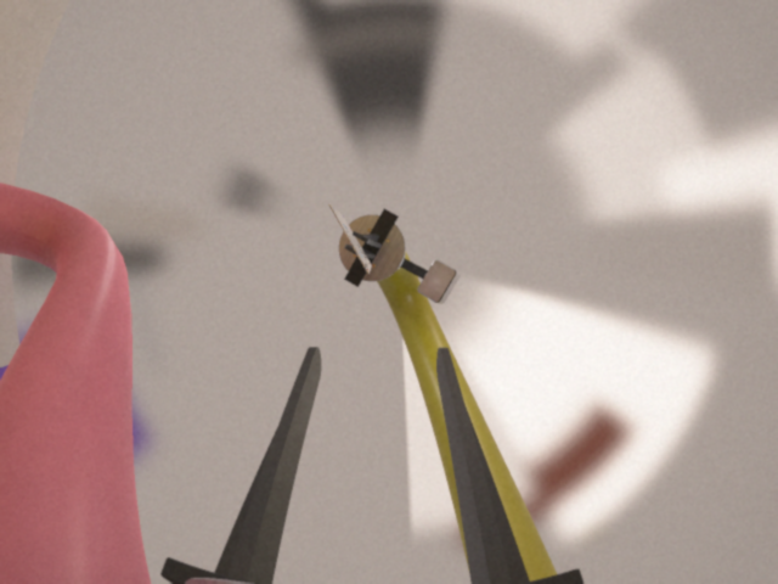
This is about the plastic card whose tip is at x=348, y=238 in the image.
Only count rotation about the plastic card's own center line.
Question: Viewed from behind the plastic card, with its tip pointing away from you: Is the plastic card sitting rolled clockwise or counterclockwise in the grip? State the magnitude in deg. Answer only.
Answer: 31° counterclockwise

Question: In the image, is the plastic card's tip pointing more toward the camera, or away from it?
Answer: toward

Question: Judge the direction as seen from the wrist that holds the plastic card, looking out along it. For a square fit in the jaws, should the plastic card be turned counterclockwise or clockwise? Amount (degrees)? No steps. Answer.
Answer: 31° clockwise
